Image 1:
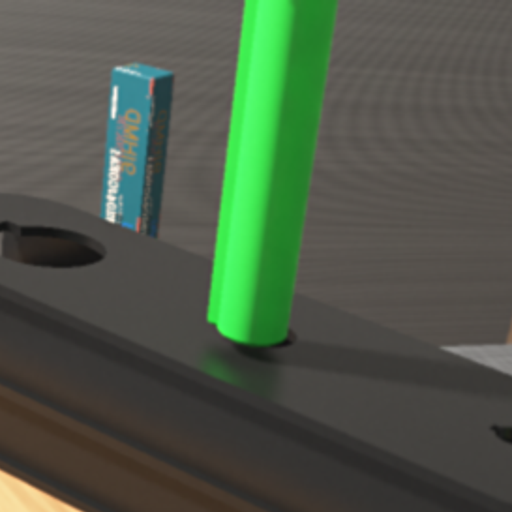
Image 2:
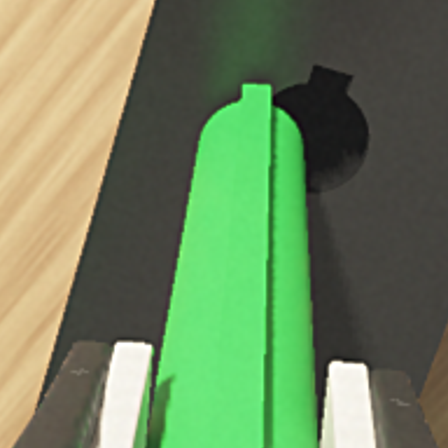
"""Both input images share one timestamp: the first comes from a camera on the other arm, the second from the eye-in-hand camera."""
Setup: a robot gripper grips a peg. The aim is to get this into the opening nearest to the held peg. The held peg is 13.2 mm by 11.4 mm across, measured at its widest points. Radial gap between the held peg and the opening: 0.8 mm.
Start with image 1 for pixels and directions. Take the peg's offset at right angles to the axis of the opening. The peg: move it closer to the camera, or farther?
Farther
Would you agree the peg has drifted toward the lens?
Yes
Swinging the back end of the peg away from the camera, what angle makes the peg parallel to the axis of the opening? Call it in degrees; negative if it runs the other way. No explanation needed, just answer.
0
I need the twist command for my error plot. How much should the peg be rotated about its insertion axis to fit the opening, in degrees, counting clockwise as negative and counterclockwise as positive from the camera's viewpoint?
-12°
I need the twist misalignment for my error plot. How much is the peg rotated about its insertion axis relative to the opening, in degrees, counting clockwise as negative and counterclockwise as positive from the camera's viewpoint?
12°
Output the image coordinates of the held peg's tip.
(251, 334)
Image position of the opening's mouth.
(259, 332)
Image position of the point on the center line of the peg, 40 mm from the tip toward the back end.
(286, 84)
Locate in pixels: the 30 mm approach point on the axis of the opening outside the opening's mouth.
(286, 155)
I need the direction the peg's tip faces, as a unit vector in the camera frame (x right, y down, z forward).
[-0.13, 0.84, 0.52]
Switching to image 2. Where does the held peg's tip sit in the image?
(251, 148)
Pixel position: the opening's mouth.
(310, 138)
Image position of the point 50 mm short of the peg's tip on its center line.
(236, 381)
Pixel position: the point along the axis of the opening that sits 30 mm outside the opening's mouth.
(317, 253)
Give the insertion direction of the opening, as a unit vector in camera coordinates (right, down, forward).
[0.04, -0.25, 0.97]
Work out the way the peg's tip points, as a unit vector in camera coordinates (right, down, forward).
[0.04, -0.24, 0.97]
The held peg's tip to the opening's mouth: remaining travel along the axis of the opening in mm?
2.1 mm
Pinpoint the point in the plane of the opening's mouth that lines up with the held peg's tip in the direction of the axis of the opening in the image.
(251, 142)
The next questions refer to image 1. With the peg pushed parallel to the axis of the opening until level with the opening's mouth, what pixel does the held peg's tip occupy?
(250, 345)
